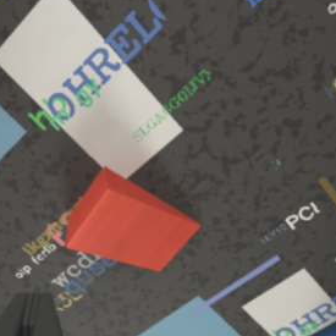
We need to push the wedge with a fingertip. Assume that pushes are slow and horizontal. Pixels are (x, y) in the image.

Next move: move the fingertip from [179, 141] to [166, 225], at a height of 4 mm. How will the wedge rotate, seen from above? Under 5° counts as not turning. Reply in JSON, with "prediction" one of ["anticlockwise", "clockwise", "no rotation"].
{"prediction": "clockwise"}

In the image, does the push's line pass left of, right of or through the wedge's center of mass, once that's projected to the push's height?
Right of it

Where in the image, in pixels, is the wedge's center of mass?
[122, 221]
